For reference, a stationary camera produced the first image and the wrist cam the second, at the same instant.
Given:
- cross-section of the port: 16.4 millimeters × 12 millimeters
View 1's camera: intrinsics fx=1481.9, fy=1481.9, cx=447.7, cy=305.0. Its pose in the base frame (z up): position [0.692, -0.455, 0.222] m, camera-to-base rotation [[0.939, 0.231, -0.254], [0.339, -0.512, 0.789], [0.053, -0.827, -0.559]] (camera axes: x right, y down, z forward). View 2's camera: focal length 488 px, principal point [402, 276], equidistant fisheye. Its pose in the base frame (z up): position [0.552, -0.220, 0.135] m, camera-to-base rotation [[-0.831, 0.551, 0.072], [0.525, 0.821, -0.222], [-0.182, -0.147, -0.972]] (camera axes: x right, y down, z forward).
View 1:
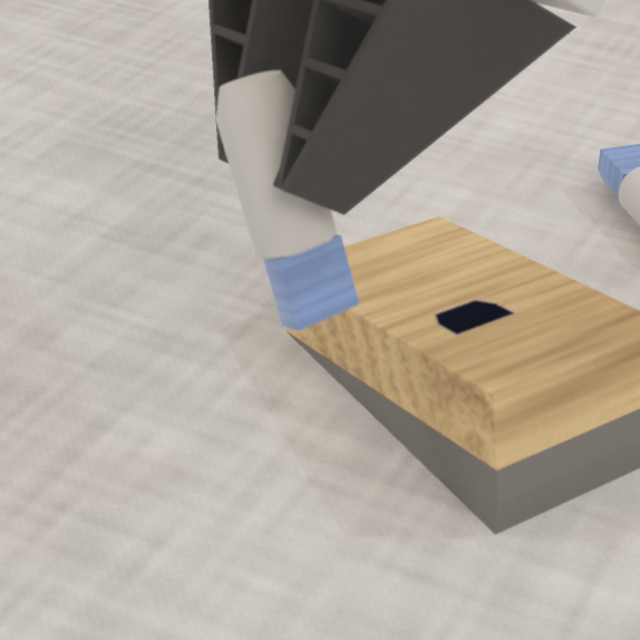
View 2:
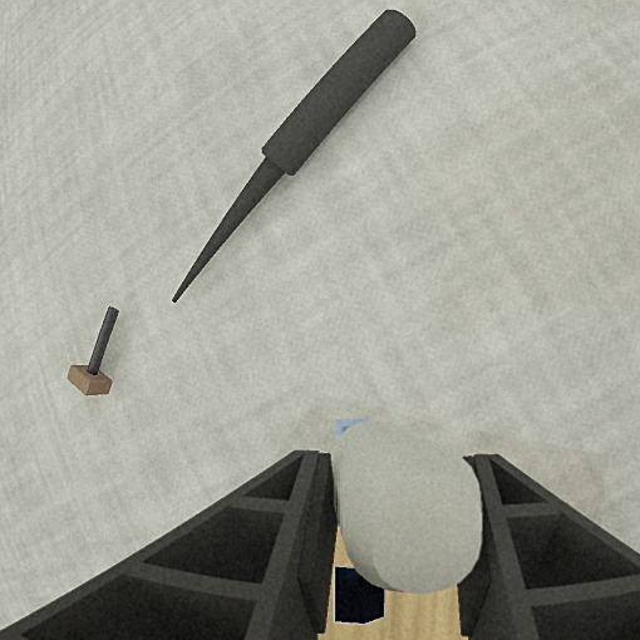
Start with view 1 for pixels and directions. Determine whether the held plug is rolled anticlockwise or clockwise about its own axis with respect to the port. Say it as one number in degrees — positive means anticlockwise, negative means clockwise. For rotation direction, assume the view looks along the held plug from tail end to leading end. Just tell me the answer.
1
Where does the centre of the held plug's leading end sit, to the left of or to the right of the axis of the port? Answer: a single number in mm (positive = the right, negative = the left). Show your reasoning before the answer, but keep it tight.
Leading end at [316, 314], port at [470, 315]
Gap along the axis ≈ 12.9 mm
Pushed straight in, it lands at [321, 367]
Its miss has a component of 152.3 px to the left
Scale that way ≈ 4.46 px/mm
Offset = 152.3 / 4.46 = 34.1 mm
Answer: -34.1
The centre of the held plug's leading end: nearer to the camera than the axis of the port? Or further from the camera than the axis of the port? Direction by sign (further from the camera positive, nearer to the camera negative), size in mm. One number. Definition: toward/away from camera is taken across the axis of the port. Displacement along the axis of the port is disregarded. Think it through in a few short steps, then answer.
View 1: leading end at [316, 314], port at [470, 315]
View 2: leading end at [363, 457], port at [359, 596]
Let g be the gap along the axis, d the offset away from view 1's camera, and s the offset to the right in view 1
s ≈ -34.2 mm
In view 1 it looks 2.1 mm out along the axis: 0.9 g + 0.43 d + 0.02 s = 2.1
In view 2 it looks -3.6 mm across the axis (right is positive): 0.9 d - 0.43 s = -3.6
Solving: g = 12.8 mm, d = -20.3 mm
Answer: -20.3
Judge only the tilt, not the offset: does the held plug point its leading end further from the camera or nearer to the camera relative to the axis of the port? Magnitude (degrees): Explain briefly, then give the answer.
If it were straight, the held plug would be seen about 65° from end-on
It's seen about 73° from end-on
Its tail end leans 73 - 65 = 8° further from the camera, so its leading end points nearer to the camera
Answer: 8° nearer
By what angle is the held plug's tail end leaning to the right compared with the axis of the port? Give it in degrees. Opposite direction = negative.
-10
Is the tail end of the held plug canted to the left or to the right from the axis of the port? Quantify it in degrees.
10° left
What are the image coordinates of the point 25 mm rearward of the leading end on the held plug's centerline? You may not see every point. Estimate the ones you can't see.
[285, 204]
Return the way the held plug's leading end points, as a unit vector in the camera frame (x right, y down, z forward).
[0.23, 0.92, 0.31]
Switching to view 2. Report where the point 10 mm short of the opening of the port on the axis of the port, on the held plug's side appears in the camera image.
[356, 617]
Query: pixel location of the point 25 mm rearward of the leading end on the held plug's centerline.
[383, 482]
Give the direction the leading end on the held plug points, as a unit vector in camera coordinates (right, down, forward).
[-0.20, 0.21, 0.96]
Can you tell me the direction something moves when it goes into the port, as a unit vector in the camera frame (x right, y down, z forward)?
[-0.01, 0.14, 0.99]
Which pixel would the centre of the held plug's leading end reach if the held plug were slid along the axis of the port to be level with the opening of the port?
[367, 444]
